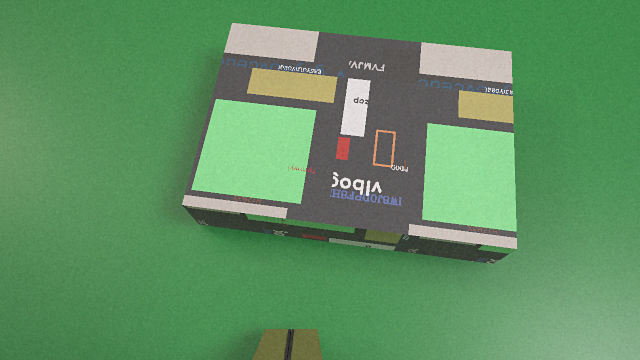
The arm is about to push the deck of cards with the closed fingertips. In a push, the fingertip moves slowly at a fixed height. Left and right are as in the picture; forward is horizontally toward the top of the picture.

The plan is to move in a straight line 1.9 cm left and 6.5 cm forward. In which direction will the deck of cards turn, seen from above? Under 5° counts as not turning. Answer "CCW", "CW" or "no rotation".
CW

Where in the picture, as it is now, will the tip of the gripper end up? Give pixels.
(239, 144)

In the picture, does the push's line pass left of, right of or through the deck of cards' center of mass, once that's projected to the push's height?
Left of it

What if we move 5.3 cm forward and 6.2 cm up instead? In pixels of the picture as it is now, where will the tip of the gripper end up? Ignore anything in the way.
(276, 54)

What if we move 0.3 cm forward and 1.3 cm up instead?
(288, 330)
